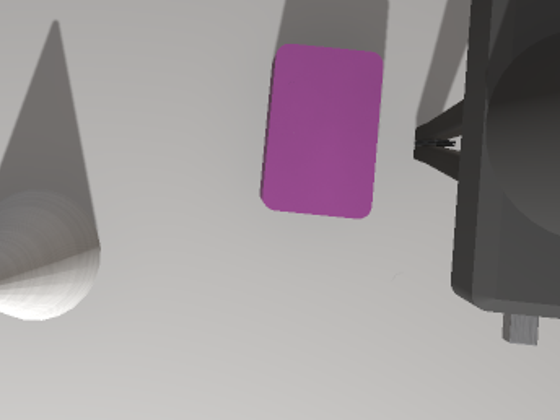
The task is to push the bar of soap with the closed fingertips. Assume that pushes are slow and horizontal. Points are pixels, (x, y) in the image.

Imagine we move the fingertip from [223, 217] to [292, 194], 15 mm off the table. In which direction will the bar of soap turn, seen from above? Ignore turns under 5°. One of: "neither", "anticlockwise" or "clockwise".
anticlockwise
